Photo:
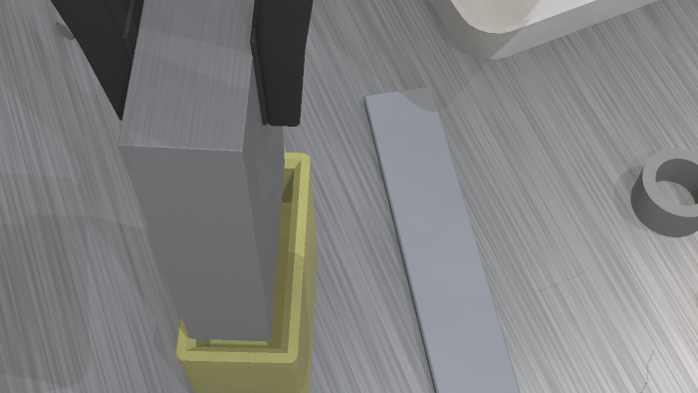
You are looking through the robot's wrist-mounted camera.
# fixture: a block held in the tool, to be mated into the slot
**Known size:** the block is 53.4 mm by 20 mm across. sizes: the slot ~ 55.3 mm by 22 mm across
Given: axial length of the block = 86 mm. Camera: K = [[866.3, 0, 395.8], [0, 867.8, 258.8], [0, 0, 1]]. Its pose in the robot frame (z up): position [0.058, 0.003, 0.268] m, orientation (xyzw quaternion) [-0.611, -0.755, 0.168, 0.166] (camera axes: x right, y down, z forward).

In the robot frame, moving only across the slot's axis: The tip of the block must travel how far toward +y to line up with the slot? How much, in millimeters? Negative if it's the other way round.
0.6
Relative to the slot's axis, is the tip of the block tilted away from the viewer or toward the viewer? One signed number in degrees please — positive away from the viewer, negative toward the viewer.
1
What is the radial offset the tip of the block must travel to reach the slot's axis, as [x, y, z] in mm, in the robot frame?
[-2.2, 0.6, 0.0]
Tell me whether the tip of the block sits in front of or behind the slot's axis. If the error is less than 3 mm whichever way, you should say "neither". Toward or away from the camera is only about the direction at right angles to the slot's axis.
neither
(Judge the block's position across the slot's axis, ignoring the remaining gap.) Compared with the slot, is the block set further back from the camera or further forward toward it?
Further forward
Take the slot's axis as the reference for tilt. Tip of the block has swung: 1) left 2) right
1
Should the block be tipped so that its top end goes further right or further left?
left
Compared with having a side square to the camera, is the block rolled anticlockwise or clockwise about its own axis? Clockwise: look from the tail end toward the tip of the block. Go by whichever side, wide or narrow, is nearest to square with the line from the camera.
clockwise
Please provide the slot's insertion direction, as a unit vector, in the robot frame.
[0.00, 0.00, -1.00]
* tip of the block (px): [239, 245]
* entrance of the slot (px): [246, 249]
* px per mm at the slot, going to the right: 3.7
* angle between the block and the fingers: 2°
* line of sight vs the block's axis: 28°
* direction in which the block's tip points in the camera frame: [-0.08, 0.45, 0.89]
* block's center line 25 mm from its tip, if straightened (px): [227, 196]
